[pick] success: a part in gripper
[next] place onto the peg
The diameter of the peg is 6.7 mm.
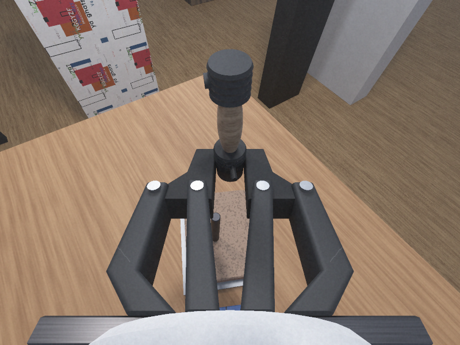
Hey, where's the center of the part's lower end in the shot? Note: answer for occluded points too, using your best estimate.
[229, 170]

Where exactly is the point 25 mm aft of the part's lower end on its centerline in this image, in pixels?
[229, 135]

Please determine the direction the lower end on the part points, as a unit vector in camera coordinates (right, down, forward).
[0.00, 0.53, 0.85]

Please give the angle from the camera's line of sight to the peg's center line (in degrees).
21

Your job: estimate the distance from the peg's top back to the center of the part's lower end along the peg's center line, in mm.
60.9

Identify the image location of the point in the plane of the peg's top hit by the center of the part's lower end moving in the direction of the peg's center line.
[224, 217]

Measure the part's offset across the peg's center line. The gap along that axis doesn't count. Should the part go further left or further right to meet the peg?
left

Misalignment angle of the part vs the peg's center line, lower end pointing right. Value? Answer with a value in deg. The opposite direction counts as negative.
3

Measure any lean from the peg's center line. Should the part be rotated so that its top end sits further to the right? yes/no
yes

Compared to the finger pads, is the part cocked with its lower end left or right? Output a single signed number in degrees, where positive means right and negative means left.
0
